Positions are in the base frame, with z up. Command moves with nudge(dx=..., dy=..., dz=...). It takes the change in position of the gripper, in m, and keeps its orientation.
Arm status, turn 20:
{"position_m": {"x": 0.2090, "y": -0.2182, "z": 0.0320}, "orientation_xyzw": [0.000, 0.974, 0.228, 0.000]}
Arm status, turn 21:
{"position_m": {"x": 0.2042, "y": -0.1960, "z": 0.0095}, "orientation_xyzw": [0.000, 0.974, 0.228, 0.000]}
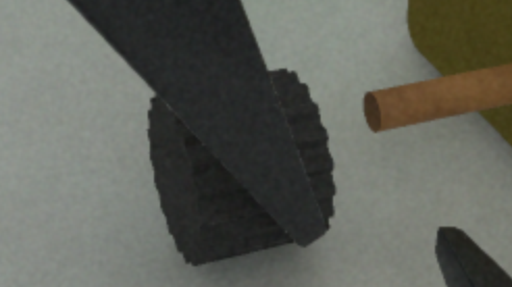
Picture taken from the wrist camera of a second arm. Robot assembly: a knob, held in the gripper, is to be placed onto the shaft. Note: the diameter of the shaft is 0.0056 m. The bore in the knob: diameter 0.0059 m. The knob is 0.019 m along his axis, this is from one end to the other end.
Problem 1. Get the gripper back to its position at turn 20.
nudge(dx=0.0048, dy=-0.0222, dz=0.0225)
